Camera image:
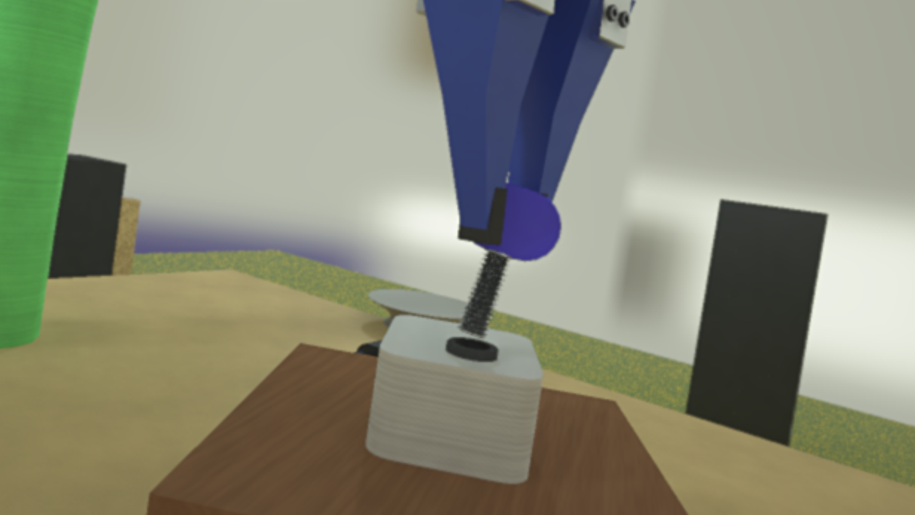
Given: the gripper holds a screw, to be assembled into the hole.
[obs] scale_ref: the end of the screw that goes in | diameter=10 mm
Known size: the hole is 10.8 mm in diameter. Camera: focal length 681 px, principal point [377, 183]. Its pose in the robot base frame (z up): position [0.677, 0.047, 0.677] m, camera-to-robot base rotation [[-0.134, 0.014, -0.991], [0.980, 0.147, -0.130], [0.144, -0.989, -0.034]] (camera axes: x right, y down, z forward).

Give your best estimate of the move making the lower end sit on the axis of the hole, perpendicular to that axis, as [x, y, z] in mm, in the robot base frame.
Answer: [2.5, 0.9, 0.0]
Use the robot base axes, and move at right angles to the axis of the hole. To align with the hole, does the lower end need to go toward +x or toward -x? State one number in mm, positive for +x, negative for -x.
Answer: 2.5
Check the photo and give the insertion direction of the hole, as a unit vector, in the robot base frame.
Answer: [0.00, 0.00, -1.00]
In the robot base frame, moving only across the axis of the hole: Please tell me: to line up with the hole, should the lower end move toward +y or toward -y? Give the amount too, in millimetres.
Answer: 0.9 mm +y
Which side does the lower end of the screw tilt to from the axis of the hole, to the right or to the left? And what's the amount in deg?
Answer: 10° left
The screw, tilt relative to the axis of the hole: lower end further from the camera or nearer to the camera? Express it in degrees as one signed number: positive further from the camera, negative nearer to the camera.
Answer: -7
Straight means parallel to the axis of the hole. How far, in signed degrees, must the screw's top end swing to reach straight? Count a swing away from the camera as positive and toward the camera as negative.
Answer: -7°
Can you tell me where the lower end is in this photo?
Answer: [471, 333]
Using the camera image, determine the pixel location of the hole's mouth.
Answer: [472, 344]
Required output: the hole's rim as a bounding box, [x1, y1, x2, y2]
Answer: [455, 338, 490, 349]
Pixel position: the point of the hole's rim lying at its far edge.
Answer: [473, 340]
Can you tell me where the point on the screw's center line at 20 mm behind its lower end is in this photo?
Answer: [491, 273]
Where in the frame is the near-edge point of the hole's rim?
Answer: [472, 348]
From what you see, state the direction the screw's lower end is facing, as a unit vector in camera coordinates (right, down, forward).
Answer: [-0.34, 0.94, -0.05]
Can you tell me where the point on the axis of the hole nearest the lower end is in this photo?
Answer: [474, 335]
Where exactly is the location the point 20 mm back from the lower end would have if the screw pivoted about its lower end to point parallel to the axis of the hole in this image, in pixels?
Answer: [480, 270]
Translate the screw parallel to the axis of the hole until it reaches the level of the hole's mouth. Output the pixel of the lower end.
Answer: [469, 341]
